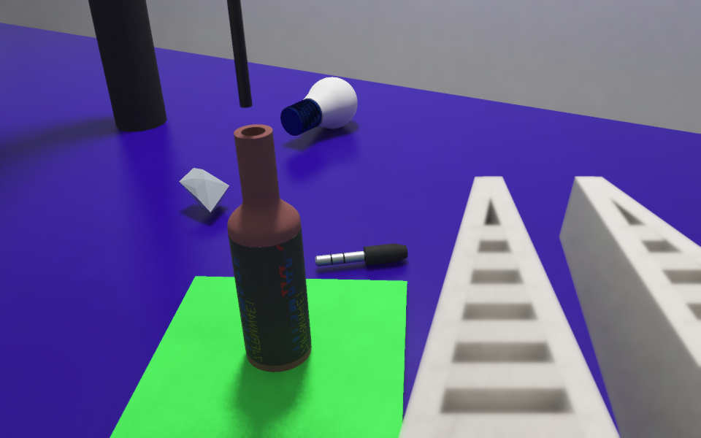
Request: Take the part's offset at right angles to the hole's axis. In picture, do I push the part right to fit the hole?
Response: Yes
